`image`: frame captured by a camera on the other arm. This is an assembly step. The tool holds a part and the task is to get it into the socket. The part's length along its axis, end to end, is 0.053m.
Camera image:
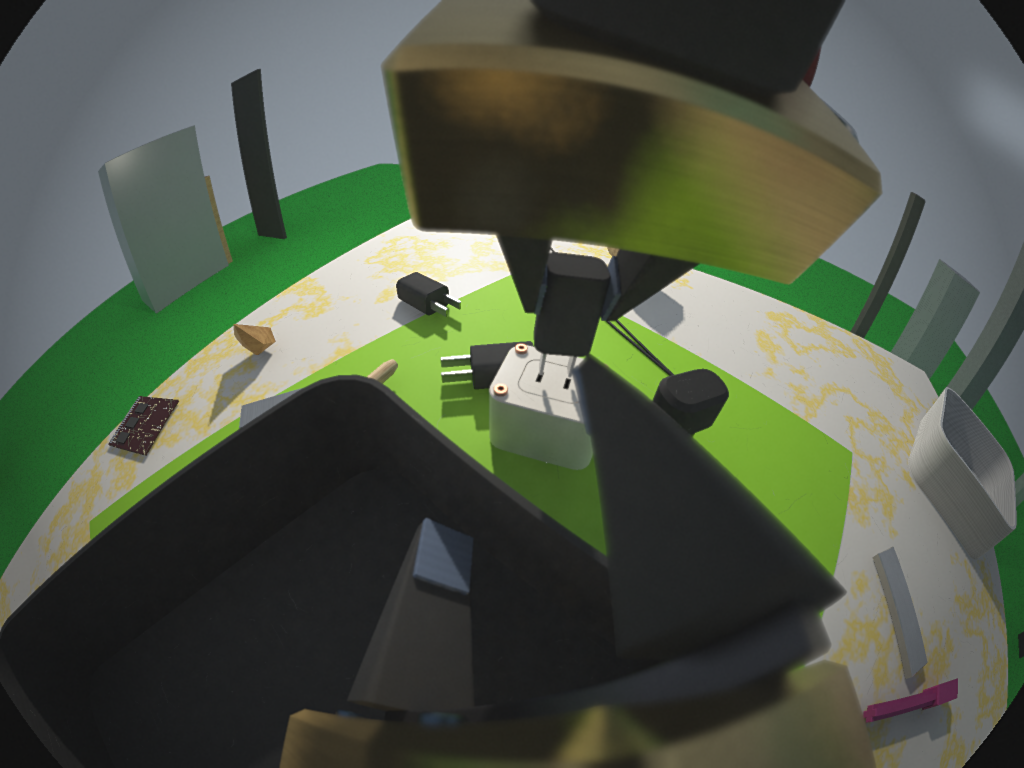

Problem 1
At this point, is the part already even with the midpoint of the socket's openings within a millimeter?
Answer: no

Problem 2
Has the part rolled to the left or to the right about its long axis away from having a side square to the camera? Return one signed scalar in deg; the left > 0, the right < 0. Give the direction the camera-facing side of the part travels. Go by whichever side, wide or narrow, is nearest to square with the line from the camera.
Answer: -12
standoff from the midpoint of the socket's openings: 5 mm
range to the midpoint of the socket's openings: 16.7 cm
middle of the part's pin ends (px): [554, 371]
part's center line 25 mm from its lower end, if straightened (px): [562, 325]

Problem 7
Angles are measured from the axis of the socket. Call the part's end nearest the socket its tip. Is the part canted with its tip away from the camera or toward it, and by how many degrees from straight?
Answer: Tip away from the camera, 3°

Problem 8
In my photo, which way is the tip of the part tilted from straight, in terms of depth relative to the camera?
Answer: Away from the camera

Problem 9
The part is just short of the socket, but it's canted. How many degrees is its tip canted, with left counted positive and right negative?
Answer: +3°

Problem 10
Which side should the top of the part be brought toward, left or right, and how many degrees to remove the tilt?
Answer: Left, 3°
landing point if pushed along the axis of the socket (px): [553, 379]
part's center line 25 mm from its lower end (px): [564, 327]

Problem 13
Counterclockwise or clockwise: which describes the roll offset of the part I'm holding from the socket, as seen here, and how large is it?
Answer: Counterclockwise, 17°.

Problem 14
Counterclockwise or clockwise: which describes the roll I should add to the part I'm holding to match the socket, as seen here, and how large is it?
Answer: Clockwise, 17°.
